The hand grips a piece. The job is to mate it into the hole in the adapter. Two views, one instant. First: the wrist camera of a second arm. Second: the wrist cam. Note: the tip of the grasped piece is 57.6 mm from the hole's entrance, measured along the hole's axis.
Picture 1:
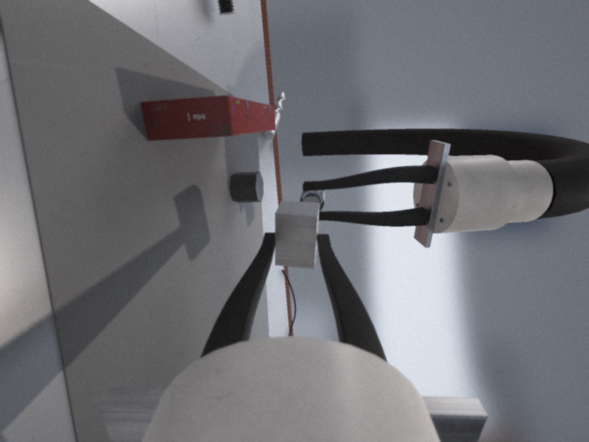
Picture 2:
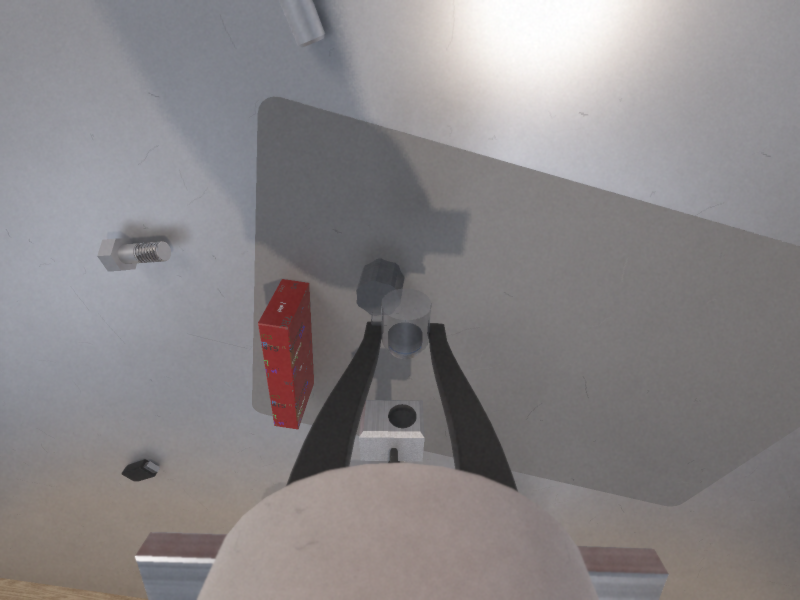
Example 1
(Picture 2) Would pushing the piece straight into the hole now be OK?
Not yet. Shift the piece 0.34 cm to the far side. Then push it straight in.
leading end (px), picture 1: (311, 204)
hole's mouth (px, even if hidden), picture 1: (299, 232)
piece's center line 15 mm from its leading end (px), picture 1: (312, 199)
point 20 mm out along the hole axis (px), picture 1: (302, 221)
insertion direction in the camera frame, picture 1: [-0.12, 0.38, -0.92]
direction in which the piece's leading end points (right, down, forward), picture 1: [-0.12, 0.38, -0.92]
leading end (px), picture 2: (404, 347)
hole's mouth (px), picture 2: (402, 415)
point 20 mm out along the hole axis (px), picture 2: (403, 393)
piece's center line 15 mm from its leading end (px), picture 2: (405, 323)
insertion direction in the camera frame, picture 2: [-0.02, 0.78, 0.62]
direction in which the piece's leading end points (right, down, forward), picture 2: [-0.02, 0.78, 0.62]
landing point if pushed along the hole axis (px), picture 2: (402, 421)
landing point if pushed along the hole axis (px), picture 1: (304, 232)
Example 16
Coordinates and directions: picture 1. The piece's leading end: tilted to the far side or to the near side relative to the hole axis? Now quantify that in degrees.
0 degrees
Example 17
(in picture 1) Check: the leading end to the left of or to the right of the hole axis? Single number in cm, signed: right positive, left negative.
0.33
